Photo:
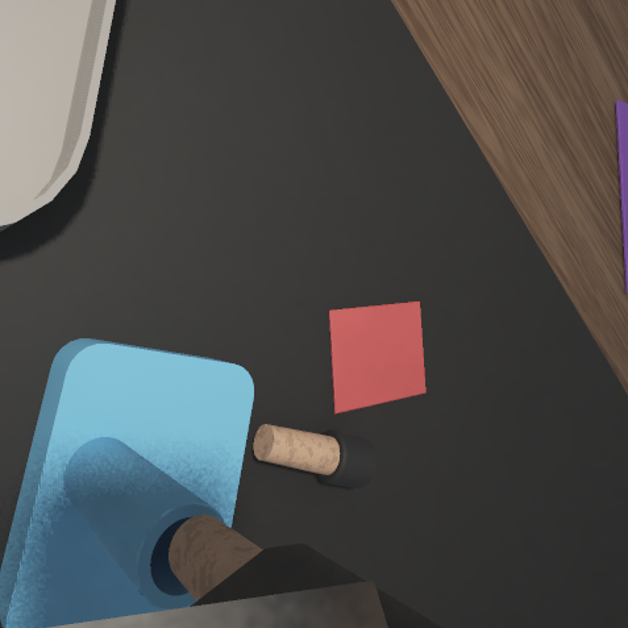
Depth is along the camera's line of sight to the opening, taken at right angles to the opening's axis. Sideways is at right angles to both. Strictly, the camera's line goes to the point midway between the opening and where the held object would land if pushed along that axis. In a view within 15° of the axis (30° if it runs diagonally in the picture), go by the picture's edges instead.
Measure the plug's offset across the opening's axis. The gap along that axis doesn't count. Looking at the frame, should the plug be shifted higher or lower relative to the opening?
Lower

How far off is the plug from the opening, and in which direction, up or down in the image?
2.5 mm up

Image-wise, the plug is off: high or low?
High
